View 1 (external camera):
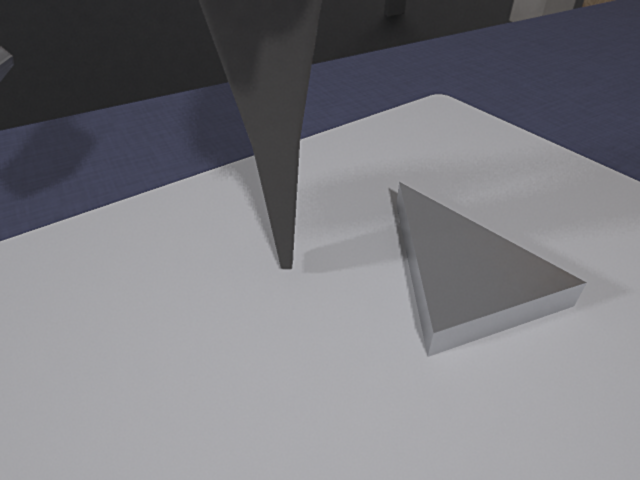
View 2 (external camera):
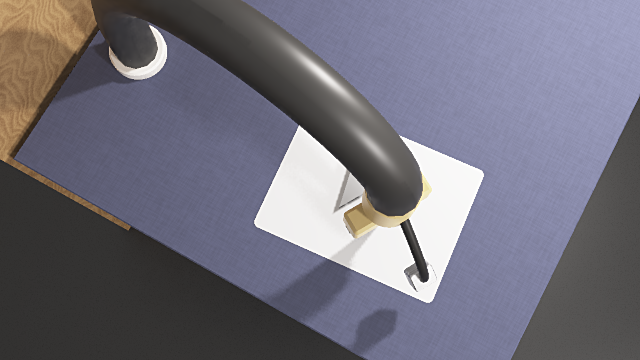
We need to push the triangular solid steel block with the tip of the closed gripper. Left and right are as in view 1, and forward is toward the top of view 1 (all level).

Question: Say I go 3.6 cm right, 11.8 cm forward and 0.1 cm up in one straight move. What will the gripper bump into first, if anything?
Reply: Nothing
